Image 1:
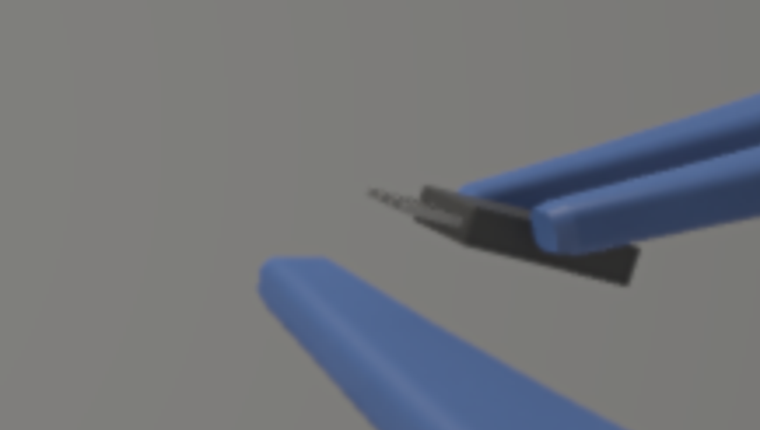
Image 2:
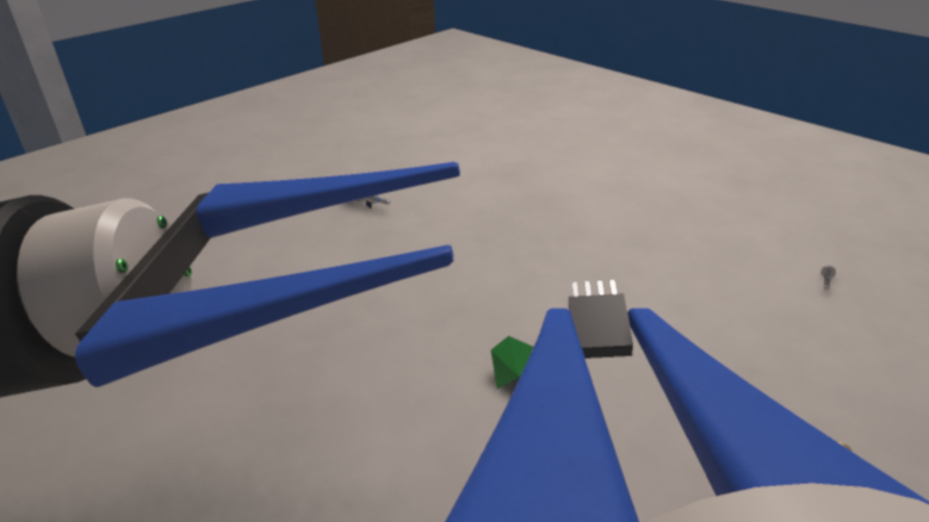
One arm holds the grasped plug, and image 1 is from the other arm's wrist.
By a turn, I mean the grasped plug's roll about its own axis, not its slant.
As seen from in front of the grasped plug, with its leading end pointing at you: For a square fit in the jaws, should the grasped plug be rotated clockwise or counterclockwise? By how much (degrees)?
4.8° counterclockwise
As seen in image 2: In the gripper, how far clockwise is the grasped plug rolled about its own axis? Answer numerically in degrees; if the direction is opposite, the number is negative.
-4.8
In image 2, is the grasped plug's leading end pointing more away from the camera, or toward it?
Away
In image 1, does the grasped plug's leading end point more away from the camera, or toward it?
Toward
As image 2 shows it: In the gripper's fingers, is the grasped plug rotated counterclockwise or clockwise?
Counterclockwise
